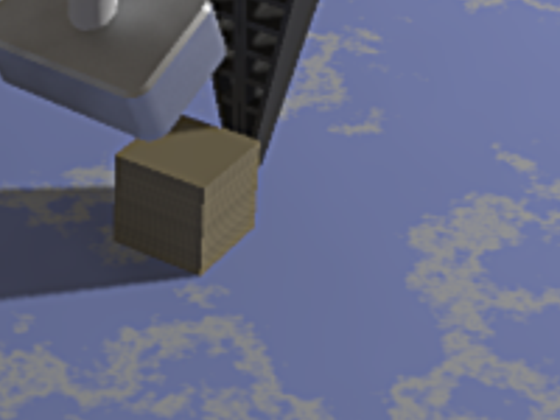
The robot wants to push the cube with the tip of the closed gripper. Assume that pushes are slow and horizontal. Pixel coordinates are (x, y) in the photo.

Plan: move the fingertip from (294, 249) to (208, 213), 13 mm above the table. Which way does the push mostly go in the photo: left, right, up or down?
left

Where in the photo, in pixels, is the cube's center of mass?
(186, 192)

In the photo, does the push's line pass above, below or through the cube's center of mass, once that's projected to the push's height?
Through it

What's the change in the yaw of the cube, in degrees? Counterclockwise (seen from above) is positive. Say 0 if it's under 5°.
0
